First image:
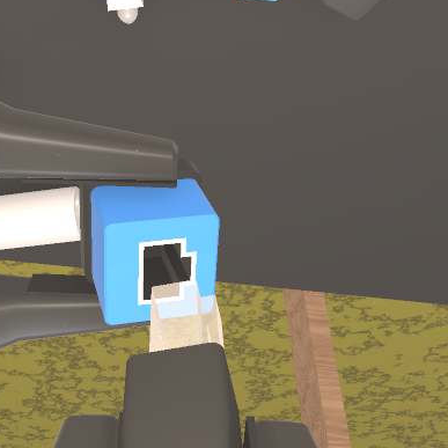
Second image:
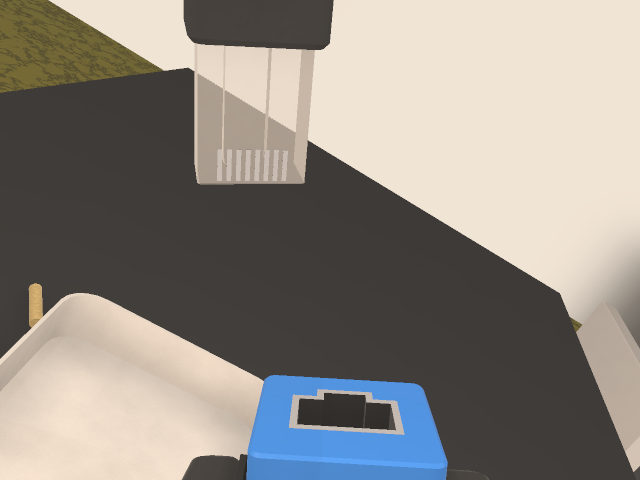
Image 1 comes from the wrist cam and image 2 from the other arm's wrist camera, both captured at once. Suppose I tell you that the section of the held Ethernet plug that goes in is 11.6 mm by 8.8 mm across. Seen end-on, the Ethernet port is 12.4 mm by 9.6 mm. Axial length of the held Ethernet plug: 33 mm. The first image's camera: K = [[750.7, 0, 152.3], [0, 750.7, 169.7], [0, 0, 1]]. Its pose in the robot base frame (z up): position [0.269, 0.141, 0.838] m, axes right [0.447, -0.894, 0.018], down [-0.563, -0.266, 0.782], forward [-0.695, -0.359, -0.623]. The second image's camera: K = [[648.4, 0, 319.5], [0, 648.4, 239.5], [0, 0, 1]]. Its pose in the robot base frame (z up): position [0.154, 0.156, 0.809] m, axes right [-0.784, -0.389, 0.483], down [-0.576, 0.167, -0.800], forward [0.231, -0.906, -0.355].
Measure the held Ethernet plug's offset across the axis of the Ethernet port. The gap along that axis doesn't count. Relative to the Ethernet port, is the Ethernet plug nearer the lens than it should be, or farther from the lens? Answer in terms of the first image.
Nearer

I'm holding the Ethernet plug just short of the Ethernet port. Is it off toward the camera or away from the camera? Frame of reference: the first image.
It's off toward the camera.

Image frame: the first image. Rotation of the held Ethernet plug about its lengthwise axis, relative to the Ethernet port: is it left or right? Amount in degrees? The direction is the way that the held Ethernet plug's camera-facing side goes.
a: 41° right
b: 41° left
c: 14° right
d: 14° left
d

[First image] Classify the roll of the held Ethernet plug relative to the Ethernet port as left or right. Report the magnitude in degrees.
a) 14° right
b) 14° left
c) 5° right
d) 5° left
b

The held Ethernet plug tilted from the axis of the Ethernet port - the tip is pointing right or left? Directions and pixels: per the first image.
Right

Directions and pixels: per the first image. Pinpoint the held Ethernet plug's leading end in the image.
(181, 313)

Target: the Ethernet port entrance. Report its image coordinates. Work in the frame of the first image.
(161, 271)

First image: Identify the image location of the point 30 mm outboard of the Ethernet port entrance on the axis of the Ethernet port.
(206, 374)

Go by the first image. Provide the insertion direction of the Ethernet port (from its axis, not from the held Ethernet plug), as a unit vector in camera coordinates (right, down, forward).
[-0.23, -0.42, 0.88]

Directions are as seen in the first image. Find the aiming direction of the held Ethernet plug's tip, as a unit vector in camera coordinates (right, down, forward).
[0.02, -0.46, 0.89]

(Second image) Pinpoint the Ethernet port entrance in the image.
(345, 413)

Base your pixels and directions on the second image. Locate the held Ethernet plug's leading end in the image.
(248, 174)

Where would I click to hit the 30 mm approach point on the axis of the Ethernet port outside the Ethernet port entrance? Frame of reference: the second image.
(362, 183)

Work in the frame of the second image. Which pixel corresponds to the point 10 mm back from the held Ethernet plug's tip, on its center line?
(251, 85)

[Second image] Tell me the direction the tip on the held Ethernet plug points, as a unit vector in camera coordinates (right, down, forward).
[-0.09, 0.89, 0.44]

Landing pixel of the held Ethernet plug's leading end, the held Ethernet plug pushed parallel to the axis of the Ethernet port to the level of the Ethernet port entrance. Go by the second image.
(239, 425)

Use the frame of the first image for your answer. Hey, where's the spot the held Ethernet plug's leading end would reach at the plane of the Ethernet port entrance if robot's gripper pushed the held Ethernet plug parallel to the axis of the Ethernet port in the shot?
(138, 214)
